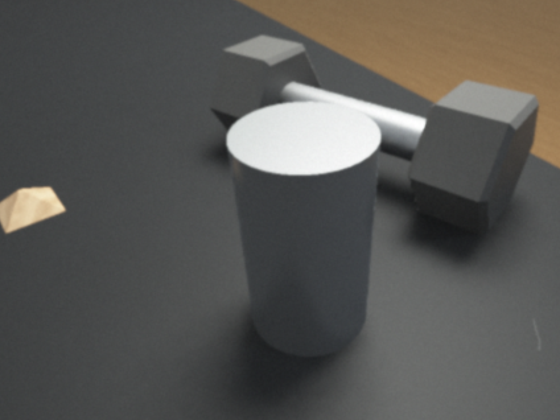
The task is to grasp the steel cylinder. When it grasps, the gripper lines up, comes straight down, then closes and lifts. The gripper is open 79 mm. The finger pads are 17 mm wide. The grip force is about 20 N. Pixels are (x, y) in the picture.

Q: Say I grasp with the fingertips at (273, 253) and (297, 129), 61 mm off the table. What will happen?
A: It's held firmly, and lifts cleanly.
